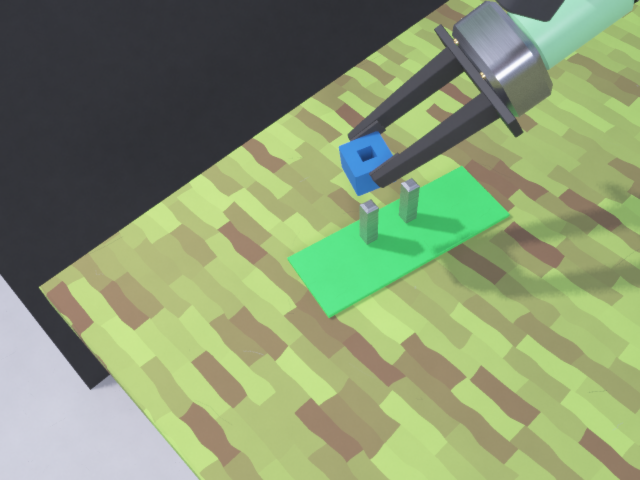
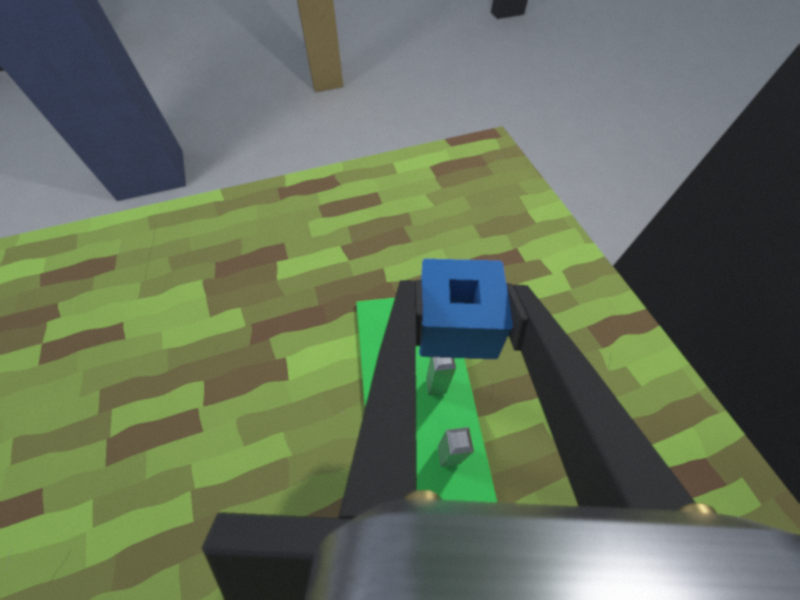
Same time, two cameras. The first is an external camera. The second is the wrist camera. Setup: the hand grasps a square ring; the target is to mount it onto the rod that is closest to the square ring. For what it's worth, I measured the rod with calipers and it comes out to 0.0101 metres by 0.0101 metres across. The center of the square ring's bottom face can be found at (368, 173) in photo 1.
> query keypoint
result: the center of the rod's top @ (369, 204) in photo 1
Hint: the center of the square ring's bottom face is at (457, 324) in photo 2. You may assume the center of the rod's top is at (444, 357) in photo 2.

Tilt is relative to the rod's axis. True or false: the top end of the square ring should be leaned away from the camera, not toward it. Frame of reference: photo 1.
True
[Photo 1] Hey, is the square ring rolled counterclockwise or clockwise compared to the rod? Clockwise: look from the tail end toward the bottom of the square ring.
Clockwise
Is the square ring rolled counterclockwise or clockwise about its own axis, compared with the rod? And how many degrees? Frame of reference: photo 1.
10° clockwise
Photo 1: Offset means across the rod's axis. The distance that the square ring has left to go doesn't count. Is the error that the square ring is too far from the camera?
Yes
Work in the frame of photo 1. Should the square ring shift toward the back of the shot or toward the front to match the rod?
Toward the front
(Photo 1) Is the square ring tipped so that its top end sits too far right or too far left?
left
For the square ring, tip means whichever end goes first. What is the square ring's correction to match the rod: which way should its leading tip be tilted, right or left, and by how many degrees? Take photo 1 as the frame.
Left, 4 degrees
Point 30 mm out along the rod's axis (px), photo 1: (369, 178)
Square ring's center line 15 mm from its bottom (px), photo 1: (367, 160)
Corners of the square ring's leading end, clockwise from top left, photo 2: (420, 293), (491, 295), (499, 360), (419, 357)
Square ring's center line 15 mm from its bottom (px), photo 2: (462, 302)
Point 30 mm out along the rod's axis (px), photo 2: (452, 329)
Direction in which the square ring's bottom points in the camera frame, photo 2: [0.00, 0.59, 0.81]
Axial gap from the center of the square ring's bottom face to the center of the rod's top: 33.7 mm
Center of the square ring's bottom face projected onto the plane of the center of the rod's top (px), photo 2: (447, 357)
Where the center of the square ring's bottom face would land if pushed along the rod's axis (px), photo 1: (368, 203)
